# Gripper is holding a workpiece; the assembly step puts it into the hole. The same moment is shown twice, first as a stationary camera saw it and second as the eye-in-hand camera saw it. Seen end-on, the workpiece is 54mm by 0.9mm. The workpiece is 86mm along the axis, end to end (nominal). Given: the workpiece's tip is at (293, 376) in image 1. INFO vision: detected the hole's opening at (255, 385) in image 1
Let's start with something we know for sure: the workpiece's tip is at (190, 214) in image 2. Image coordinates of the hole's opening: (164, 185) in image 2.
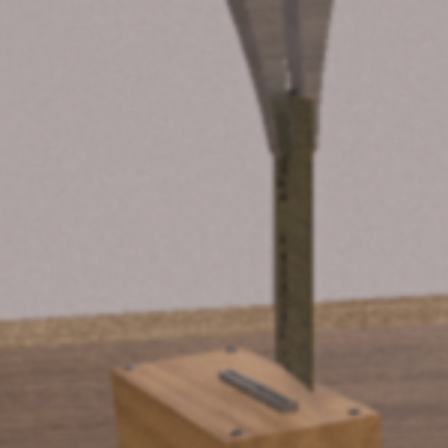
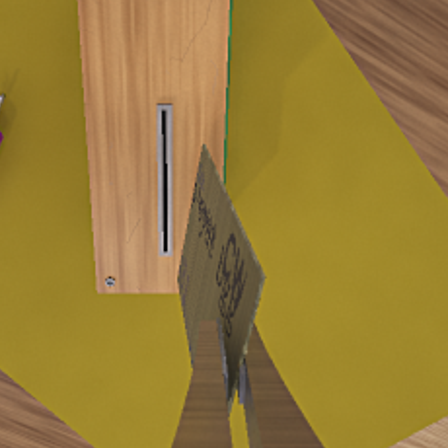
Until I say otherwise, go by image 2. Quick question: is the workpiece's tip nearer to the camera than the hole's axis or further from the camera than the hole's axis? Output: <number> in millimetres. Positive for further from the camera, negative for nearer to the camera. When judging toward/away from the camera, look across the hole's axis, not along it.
10
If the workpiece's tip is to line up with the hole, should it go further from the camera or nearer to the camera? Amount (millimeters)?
10 mm nearer
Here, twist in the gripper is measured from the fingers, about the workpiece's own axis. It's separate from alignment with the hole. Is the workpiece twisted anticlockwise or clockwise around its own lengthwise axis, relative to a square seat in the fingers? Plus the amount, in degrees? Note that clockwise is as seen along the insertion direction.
9° clockwise
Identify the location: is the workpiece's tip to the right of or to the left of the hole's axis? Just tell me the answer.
right
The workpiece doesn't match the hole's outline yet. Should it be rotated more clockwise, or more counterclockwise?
It should be rotated more counterclockwise.
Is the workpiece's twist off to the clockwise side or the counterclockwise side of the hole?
clockwise
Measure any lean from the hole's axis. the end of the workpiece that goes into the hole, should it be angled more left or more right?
right
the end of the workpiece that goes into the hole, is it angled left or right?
left
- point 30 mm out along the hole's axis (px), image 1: (247, 292)
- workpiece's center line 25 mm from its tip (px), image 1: (292, 296)
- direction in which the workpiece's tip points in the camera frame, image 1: [0.01, 0.98, 0.21]
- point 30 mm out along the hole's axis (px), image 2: (163, 222)
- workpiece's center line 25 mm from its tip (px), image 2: (199, 248)
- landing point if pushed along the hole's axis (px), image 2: (190, 210)
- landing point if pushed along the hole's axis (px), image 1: (294, 386)
